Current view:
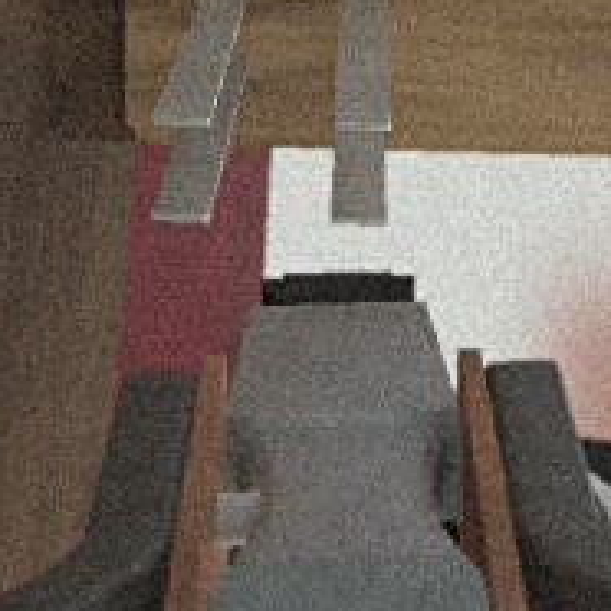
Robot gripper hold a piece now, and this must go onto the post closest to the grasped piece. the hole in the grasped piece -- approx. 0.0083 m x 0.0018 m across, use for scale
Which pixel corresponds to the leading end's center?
[337, 299]
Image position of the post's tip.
[358, 222]
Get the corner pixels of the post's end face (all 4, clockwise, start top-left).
[329, 217], [387, 219], [387, 227], [329, 226]
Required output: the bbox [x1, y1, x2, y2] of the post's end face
[329, 217, 387, 227]
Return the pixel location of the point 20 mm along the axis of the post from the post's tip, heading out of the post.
[357, 306]
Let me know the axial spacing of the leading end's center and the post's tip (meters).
0.0193
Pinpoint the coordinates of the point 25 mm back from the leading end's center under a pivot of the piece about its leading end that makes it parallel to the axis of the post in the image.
[332, 439]
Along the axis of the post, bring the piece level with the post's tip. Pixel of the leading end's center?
[341, 220]
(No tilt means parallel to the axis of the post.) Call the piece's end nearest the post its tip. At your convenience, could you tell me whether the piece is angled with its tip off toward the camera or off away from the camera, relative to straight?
Away
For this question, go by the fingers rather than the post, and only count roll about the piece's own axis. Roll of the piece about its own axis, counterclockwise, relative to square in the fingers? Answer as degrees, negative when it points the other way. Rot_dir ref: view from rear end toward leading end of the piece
0
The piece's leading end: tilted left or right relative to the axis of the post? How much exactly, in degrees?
1 degree left
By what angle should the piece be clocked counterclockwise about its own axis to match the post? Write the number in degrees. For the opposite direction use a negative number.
-2
